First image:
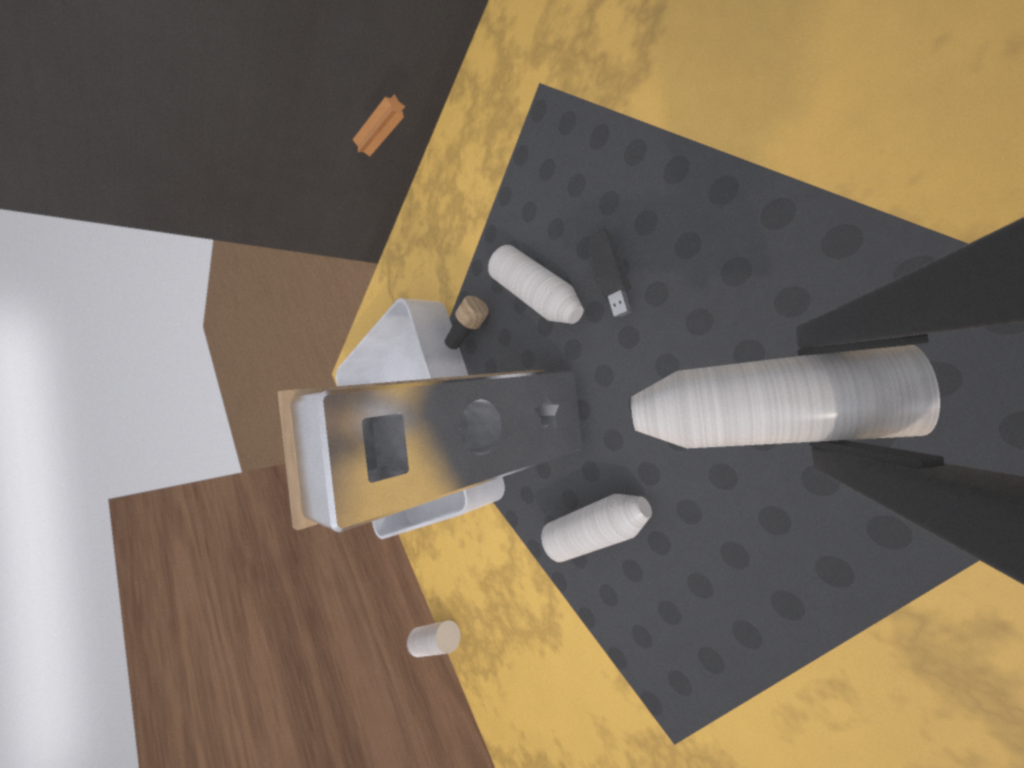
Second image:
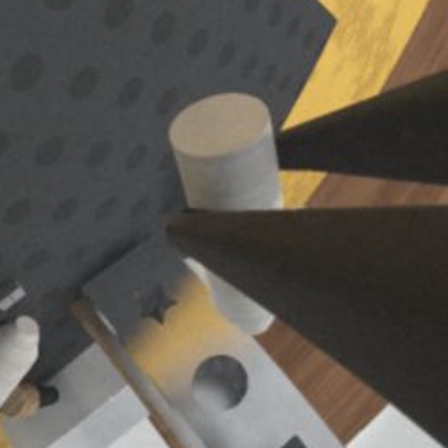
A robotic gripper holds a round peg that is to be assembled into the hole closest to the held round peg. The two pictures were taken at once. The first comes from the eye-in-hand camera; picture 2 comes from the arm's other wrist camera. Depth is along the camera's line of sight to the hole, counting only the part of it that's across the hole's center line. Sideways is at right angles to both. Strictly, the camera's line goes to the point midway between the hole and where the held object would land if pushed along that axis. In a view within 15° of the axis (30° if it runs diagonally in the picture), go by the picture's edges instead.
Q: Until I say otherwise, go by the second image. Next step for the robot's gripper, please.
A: Swing the round peg's rear end 21 deg to the right and 7 deg toward the viewer, pivoting on its tip. Move the round peg 4.6 mm away from the viewer. Then slide it straight in.
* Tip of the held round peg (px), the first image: (634, 413)
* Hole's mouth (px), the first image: (481, 427)
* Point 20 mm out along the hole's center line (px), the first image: (512, 426)
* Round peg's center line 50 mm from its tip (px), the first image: (819, 397)
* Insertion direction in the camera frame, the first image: [-0.71, 0.08, 0.70]
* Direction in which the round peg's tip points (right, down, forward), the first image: [-0.92, 0.12, 0.38]
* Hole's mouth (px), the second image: (220, 382)
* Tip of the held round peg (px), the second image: (253, 320)
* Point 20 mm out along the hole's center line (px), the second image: (228, 368)
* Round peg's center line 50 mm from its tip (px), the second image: (233, 190)
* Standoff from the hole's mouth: 77.3 mm
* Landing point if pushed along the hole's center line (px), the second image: (214, 391)
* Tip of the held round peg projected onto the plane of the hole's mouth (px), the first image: (478, 418)
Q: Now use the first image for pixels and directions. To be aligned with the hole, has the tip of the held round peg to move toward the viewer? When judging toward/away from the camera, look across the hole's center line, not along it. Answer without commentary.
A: No
